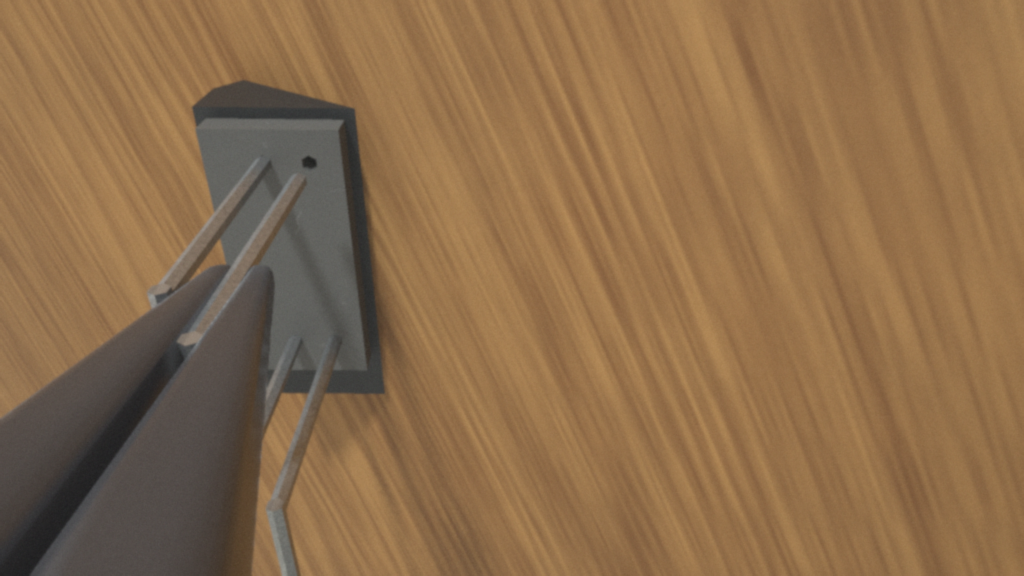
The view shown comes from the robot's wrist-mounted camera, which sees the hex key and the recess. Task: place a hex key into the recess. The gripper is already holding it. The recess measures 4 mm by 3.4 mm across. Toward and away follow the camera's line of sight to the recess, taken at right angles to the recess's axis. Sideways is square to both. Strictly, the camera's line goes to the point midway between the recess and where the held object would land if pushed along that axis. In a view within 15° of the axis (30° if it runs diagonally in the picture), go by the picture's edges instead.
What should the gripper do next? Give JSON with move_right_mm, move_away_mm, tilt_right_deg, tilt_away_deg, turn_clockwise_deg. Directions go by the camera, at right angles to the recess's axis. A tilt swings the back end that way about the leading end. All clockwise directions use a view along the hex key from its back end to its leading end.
{"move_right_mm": 0.0, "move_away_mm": 0.0, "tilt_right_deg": 0, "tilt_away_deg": 0, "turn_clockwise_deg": 0}
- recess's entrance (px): (309, 163)
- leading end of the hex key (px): (299, 179)
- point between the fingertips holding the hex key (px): (243, 273)
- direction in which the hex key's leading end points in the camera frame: [0.00, -0.53, 0.85]
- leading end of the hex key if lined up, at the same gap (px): (299, 179)
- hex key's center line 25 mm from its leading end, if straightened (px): (267, 231)
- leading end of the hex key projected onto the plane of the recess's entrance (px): (309, 163)
